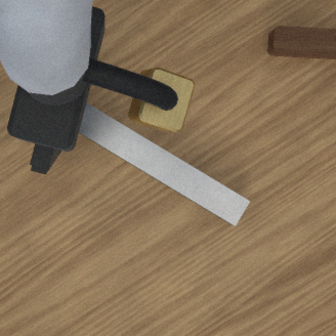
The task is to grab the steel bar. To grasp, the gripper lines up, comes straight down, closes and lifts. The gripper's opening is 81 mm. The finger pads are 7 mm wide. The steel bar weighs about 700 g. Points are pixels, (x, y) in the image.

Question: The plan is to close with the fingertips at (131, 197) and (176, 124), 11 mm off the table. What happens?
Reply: It's held firmly, and lifts cleanly.
